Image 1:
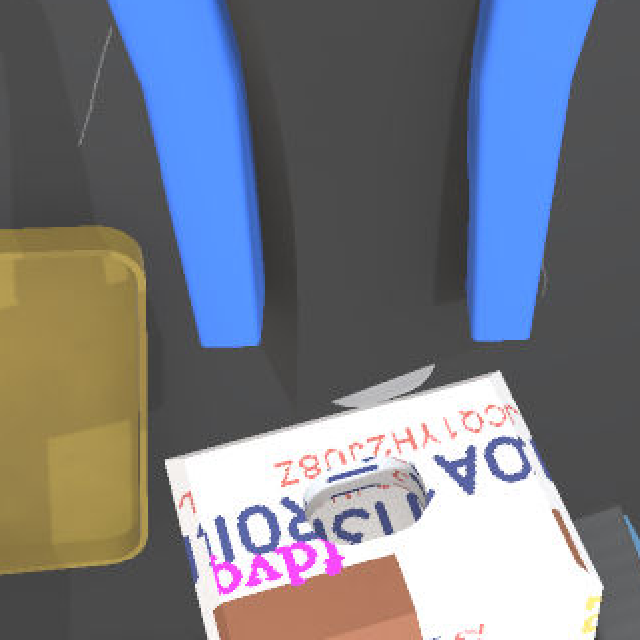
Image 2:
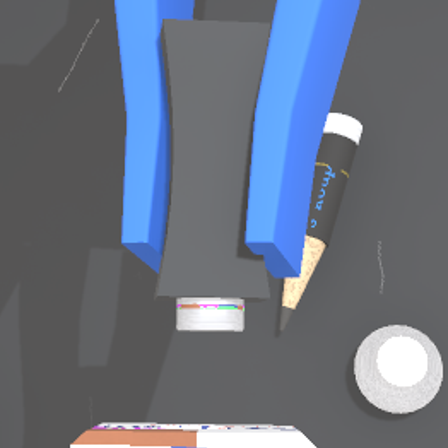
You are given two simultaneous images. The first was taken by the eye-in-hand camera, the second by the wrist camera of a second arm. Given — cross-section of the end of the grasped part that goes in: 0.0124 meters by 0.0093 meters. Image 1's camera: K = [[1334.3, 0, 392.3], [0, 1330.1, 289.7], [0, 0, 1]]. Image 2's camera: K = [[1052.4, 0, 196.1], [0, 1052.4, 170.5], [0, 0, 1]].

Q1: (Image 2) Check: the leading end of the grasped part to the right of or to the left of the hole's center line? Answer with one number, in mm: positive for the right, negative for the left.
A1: 3
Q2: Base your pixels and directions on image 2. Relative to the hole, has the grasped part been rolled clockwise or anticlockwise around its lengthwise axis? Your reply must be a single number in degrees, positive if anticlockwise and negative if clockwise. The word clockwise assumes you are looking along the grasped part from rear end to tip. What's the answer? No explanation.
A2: 6.6
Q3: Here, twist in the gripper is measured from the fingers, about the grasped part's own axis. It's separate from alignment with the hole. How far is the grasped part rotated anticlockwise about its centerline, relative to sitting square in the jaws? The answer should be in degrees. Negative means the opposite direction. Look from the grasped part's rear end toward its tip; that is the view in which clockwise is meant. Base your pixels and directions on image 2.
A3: 22.8
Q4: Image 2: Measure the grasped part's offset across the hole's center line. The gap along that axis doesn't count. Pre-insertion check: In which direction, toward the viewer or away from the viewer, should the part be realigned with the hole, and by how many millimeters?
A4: Toward the viewer, 4 mm
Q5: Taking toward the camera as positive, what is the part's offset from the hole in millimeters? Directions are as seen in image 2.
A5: -4 mm
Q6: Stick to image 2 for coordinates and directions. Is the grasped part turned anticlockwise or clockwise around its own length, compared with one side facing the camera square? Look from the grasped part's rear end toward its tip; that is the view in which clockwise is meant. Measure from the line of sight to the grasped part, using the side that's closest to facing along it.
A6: Anticlockwise
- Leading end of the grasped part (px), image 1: (372, 366)
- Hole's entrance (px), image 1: (365, 499)
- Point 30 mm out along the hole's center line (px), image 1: (349, 315)
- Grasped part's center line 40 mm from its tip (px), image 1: (350, 42)
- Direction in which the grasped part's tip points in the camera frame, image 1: [0.03, 0.67, 0.74]
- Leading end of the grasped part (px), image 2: (210, 330)
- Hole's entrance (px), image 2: (193, 427)
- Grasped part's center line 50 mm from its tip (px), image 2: (212, 69)
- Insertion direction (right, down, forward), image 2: [-0.01, 0.98, -0.19]
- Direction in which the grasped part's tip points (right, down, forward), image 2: [-0.01, 0.98, -0.19]
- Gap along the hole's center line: 17 mm
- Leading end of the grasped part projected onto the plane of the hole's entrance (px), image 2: (209, 426)
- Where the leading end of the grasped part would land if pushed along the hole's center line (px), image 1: (379, 464)
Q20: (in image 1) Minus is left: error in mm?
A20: 2 mm
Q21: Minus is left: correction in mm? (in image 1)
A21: -2 mm
